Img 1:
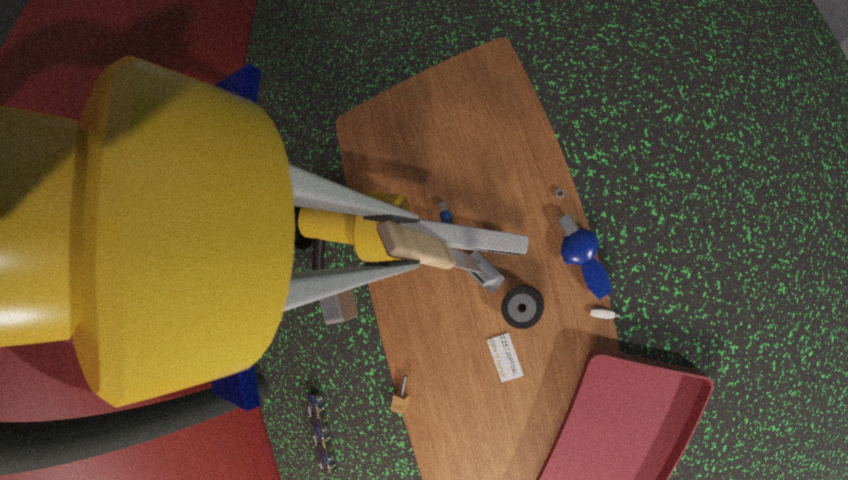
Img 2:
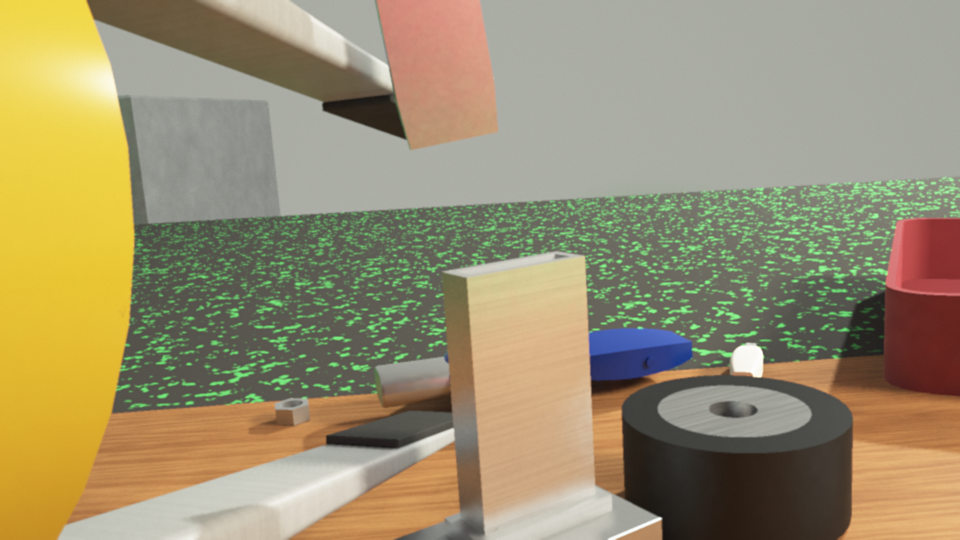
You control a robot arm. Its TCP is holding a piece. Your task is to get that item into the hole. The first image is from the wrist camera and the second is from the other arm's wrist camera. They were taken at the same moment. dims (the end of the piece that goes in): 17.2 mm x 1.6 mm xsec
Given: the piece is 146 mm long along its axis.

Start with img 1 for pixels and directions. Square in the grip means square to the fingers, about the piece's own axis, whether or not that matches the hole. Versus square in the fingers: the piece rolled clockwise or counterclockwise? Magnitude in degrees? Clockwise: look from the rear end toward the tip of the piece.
31.5° counterclockwise
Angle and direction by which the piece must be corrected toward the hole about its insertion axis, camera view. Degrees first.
15.2° counterclockwise
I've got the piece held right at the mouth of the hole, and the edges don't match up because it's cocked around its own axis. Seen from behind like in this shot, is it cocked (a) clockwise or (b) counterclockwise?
a
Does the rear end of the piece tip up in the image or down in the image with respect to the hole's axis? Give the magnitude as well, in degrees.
6.0° up
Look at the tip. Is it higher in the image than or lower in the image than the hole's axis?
Higher
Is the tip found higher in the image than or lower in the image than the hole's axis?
Higher
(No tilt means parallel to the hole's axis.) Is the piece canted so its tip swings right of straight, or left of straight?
Right
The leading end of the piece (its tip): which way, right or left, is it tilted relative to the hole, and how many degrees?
Right, 3.7°
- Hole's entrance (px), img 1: [476, 275]
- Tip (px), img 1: [477, 264]
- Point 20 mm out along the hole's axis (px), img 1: [470, 276]
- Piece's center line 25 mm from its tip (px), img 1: [468, 262]
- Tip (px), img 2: [454, 140]
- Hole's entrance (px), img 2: [514, 263]
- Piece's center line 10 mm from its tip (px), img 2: [443, 82]
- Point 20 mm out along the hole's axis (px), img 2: [507, 140]
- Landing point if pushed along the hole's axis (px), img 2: [462, 257]
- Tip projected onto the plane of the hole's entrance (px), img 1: [483, 264]
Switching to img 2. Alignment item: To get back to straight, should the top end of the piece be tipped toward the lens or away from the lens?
The top end should be tipped 2.2° away from the lens.
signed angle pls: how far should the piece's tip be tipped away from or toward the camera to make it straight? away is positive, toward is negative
-2.2°
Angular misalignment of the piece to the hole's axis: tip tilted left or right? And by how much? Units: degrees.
6.7° right
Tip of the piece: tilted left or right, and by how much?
Right by 6.7°
